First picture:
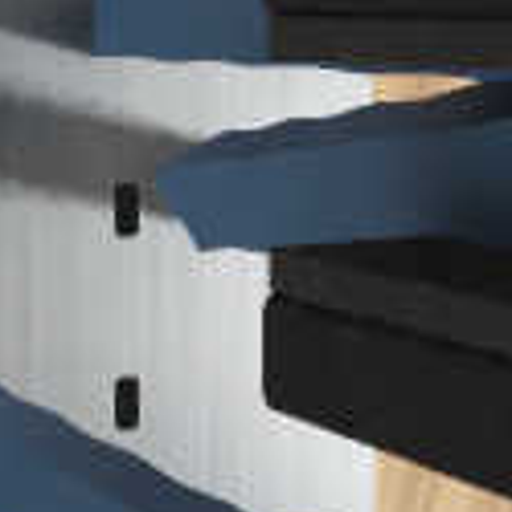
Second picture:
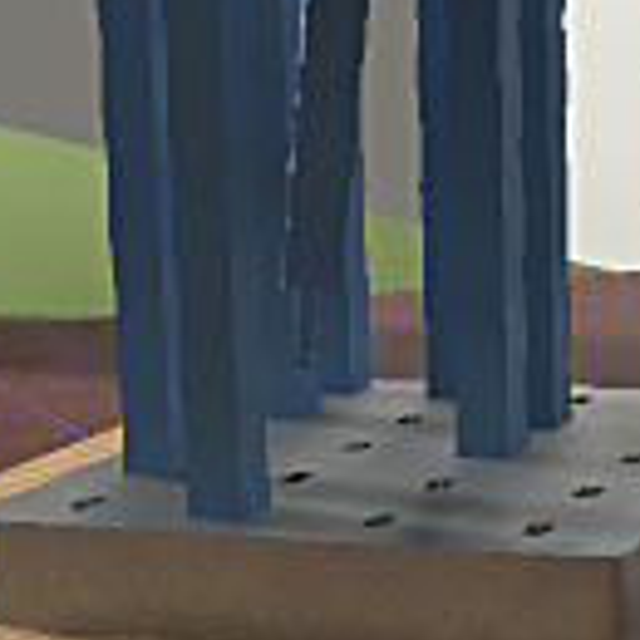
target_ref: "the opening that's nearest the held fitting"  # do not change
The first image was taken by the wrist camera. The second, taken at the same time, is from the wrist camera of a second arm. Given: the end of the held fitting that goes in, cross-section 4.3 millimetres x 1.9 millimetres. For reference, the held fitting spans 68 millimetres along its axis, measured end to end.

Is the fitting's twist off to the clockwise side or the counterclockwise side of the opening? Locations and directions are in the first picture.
counterclockwise
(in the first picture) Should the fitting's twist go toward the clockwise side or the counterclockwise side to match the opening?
clockwise
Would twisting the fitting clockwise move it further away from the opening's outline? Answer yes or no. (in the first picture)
No
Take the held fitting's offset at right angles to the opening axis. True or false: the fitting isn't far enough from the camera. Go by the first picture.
True
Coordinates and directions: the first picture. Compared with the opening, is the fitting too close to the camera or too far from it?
Too close
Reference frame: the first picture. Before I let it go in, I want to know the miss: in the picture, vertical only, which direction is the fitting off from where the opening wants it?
Up
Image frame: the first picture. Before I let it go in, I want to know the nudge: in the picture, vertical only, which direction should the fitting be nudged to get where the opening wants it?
Down
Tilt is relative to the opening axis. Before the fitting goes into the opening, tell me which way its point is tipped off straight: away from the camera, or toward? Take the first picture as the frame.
Away
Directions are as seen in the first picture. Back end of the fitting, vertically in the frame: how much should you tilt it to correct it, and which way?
5°, down
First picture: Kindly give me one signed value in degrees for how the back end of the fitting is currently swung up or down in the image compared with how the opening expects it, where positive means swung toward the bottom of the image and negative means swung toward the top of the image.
-5°
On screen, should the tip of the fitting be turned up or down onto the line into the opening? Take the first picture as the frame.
up
